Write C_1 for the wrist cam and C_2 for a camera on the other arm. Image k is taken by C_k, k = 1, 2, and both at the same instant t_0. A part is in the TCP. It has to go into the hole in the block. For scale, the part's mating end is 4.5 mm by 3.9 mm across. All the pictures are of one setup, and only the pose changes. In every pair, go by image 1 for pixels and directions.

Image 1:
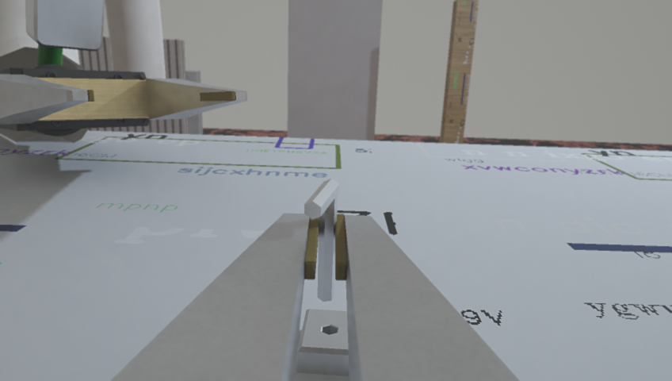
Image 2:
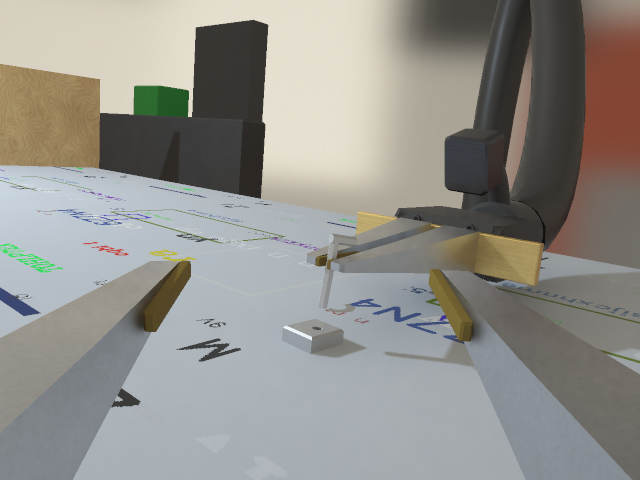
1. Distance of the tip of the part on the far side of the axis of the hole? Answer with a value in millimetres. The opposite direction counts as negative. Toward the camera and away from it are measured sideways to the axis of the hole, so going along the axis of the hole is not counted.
-1
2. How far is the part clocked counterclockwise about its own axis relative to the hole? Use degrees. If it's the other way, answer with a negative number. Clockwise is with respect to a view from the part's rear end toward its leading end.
-14.5
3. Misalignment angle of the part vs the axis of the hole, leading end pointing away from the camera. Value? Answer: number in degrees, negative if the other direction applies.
8.2
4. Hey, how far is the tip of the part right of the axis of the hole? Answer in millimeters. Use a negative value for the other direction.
-1
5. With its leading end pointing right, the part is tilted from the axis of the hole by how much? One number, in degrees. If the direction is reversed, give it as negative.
0.3
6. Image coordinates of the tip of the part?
x=325, y=297
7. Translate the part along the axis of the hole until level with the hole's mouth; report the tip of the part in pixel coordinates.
x=324, y=330

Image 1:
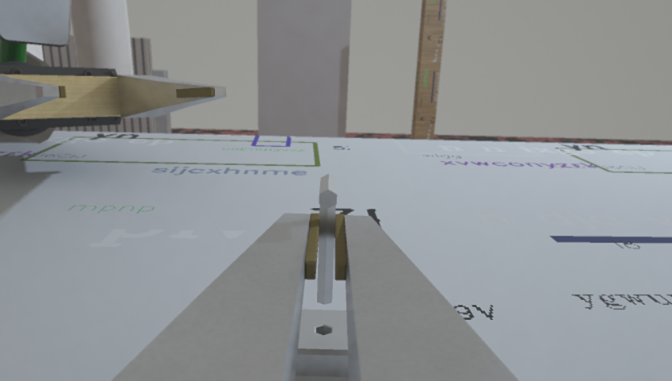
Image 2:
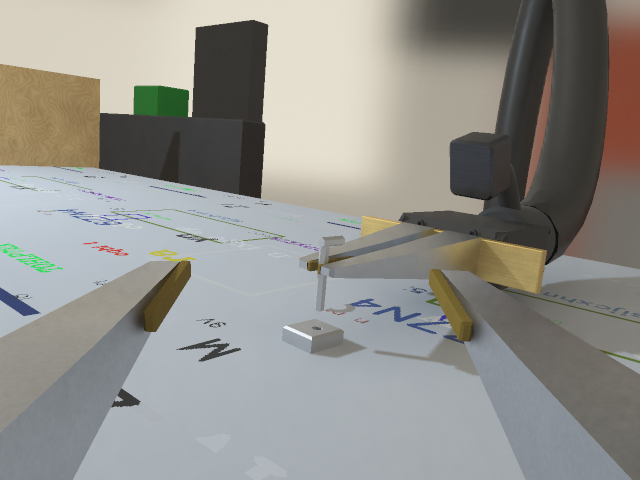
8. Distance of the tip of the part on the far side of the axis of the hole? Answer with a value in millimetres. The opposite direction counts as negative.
0
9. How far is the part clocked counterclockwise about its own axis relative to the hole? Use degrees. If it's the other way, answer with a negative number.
0.0
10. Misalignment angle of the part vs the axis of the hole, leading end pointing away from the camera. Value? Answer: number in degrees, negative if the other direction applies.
0.0
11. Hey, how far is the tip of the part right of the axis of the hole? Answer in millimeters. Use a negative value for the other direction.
0
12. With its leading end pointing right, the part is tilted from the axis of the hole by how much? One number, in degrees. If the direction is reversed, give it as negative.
0.0
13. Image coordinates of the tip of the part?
x=324, y=300
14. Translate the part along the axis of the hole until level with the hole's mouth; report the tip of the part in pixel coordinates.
x=323, y=329

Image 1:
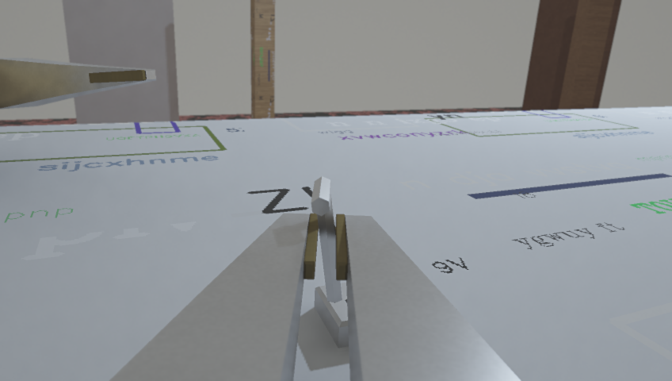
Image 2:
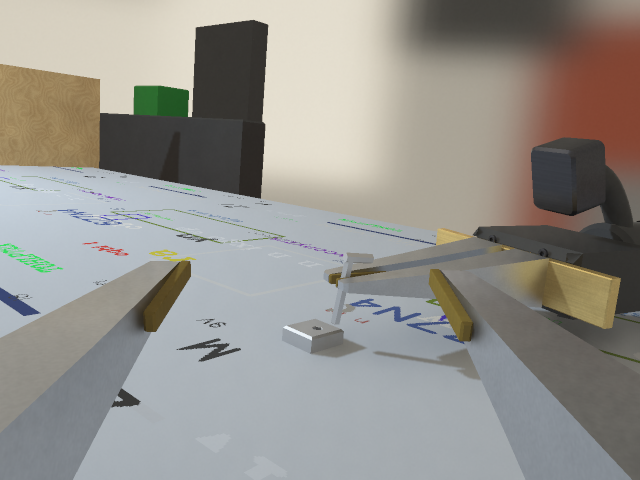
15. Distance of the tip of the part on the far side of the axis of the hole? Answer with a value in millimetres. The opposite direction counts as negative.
-6
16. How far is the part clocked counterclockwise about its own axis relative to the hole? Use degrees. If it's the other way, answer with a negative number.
-20.9
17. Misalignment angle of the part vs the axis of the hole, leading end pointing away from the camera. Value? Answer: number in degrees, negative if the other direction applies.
3.7
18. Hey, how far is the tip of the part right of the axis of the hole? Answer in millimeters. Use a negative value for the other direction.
-5
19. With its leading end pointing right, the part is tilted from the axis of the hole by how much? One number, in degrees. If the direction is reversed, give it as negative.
7.9
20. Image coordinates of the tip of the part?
x=335, y=298
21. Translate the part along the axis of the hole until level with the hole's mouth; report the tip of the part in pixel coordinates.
x=334, y=311

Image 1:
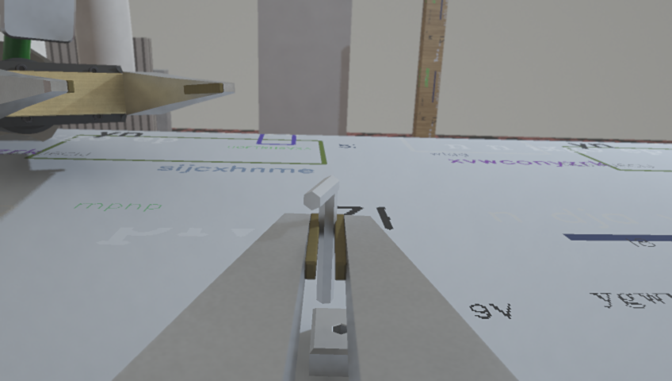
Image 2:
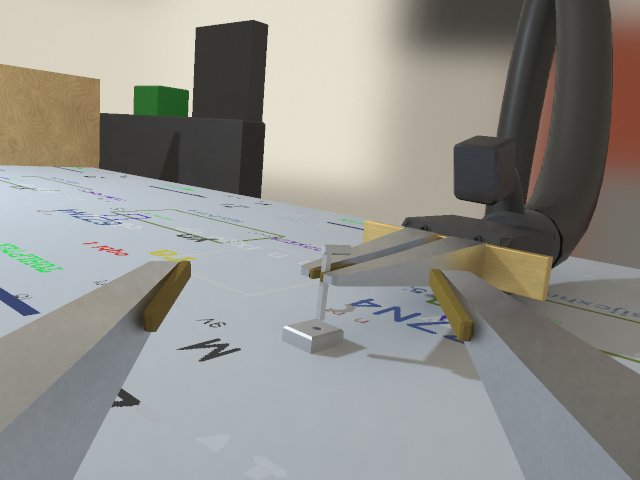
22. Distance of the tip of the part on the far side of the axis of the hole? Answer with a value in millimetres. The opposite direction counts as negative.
3
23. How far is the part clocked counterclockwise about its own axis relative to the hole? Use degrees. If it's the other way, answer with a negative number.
-19.3
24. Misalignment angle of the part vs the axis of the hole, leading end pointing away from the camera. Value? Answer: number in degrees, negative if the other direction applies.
2.2
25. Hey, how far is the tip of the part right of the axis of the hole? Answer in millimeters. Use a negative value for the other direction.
-4
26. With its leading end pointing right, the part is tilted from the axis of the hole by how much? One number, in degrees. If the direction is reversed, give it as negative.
0.0
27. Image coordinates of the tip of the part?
x=324, y=300
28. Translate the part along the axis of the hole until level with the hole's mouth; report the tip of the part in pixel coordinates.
x=324, y=320

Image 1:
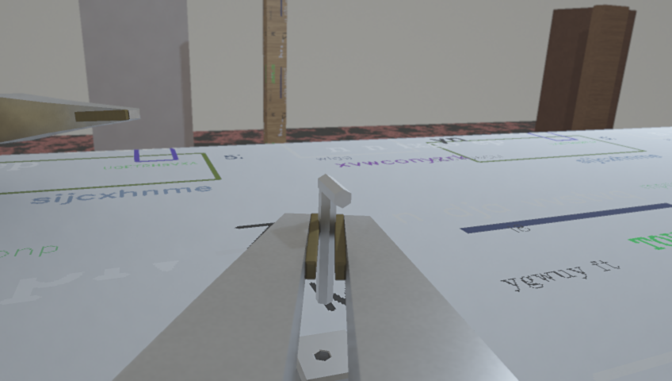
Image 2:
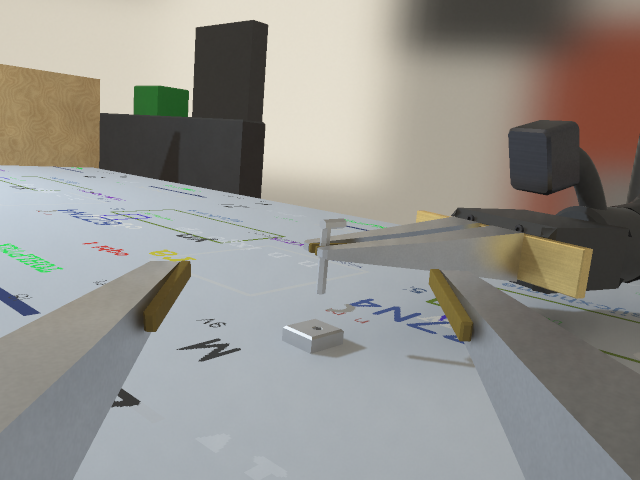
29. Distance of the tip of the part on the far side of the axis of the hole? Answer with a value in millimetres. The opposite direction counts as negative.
0
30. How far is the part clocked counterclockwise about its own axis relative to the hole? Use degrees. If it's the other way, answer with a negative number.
0.0
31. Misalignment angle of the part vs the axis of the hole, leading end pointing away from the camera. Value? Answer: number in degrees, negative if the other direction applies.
0.0
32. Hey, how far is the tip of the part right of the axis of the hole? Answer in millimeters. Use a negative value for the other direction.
0
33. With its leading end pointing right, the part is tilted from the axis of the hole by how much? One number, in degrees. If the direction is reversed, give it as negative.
0.0
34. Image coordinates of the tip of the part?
x=324, y=300
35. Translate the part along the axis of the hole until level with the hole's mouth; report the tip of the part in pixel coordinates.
x=322, y=355

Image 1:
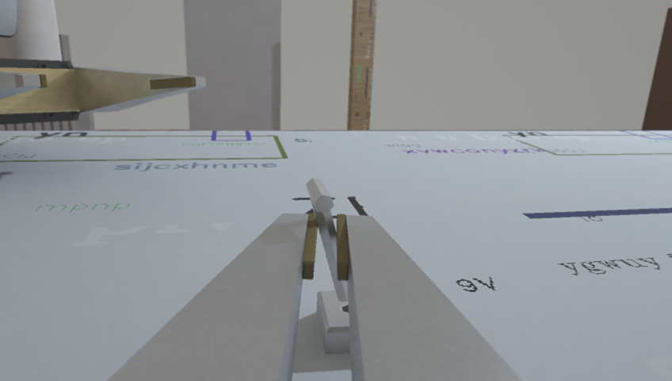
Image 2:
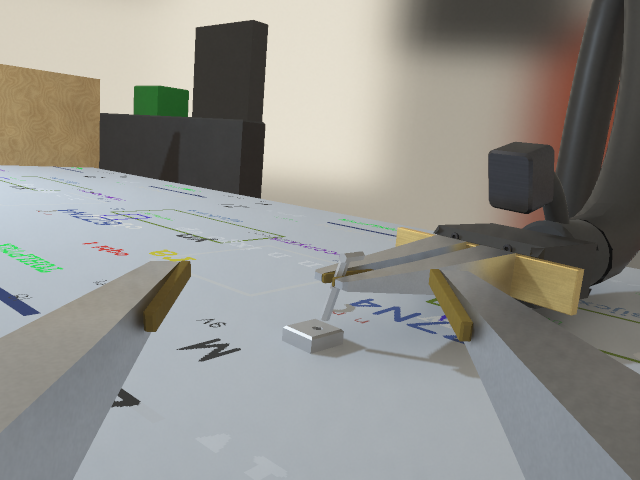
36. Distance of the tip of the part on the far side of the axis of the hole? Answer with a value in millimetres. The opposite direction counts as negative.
-2
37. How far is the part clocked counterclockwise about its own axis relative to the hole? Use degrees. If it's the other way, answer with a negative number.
3.3
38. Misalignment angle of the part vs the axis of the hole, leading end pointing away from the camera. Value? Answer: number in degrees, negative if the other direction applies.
5.0
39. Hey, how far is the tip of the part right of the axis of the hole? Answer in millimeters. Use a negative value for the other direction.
-1
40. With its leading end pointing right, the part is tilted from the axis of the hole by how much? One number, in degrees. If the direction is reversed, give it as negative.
15.1
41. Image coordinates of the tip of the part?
x=345, y=297
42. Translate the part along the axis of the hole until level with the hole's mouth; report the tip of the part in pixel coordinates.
x=344, y=312
